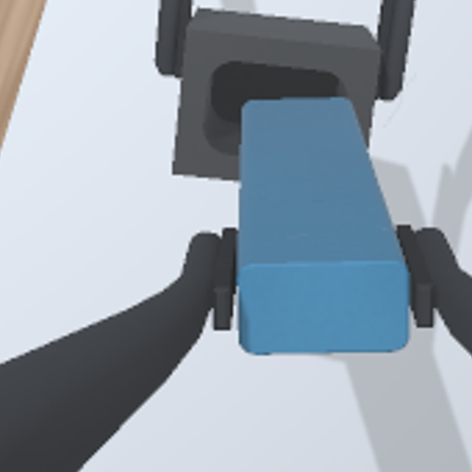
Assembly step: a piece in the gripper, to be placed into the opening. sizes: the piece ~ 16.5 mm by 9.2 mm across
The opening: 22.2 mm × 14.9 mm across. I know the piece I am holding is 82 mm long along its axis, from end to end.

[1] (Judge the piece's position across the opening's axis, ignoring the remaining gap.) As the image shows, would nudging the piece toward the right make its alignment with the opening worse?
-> Yes
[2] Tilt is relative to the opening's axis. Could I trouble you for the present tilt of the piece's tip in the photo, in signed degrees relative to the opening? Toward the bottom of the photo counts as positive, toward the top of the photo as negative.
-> -2°
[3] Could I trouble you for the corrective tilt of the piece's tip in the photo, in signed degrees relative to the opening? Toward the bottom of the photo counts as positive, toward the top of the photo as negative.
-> +2°
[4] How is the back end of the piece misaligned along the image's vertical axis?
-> Tilted down
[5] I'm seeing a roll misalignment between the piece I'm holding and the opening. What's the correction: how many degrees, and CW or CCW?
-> 8° CW
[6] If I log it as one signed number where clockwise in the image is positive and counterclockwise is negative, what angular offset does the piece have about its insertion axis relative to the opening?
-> -8°
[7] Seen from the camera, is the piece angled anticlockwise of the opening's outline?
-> Yes
